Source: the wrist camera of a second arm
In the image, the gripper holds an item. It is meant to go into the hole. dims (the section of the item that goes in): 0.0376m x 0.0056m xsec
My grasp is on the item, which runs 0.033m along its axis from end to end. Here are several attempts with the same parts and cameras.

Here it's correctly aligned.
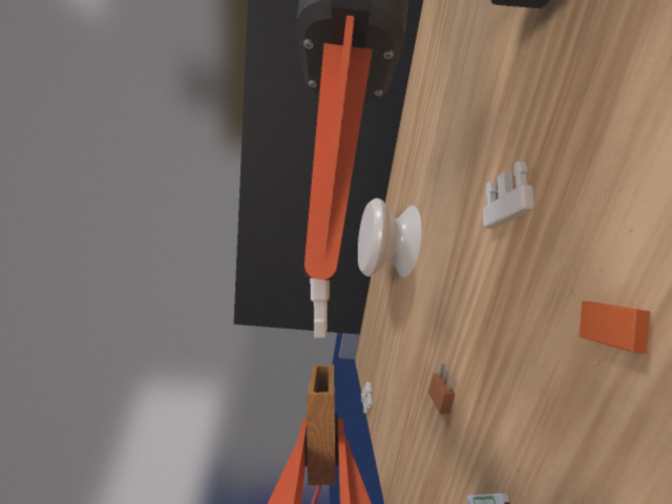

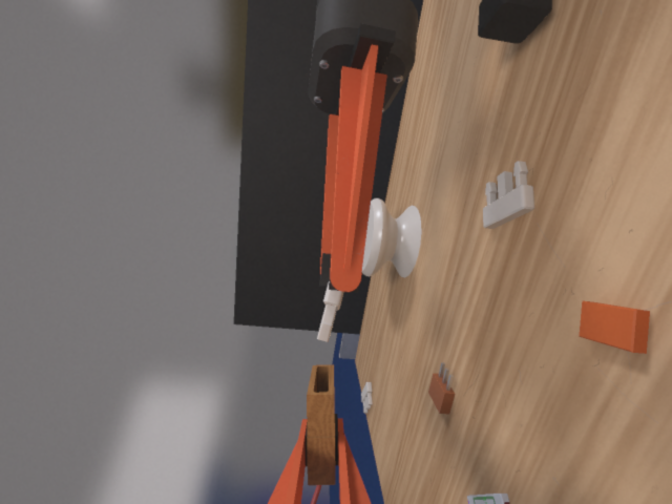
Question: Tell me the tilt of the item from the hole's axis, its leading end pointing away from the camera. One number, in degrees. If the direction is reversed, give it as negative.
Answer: -9.5

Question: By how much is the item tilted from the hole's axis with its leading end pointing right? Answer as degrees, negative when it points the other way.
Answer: -15.7

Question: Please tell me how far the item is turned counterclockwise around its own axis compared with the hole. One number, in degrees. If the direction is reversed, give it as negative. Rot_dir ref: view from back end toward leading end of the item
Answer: -1.6

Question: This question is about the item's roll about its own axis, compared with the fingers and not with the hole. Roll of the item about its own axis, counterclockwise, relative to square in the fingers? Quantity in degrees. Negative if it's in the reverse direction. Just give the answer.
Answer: -10.8

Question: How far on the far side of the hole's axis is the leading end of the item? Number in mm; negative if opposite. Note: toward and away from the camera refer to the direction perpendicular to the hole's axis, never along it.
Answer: 2
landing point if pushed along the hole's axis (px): x=324, y=376
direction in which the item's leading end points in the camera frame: [-0.25, 0.94, -0.22]

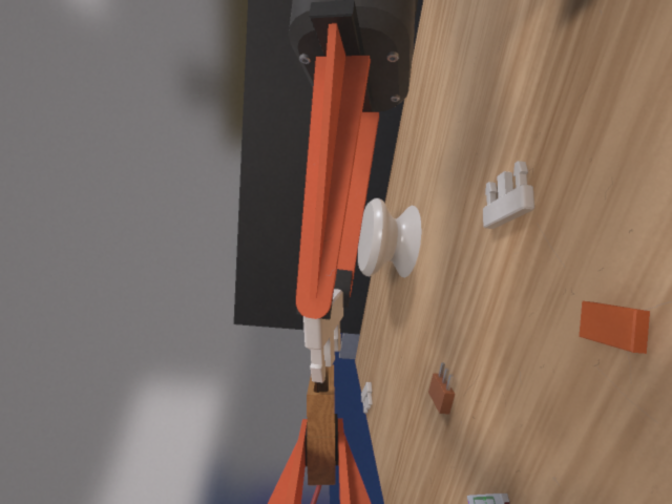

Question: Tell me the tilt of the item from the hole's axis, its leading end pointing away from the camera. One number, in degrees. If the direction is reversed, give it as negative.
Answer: 12.7

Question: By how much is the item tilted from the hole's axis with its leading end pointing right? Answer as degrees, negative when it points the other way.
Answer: 1.6

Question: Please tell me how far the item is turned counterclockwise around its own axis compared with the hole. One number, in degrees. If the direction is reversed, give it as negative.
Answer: -15.6

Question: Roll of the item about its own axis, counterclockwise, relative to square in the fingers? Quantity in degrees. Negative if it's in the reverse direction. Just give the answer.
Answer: -2.4

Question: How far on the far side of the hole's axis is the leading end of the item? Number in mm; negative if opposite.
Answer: -7
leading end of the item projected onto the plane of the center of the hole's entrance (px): x=327, y=382
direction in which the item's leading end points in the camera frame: [0.03, 0.99, 0.17]
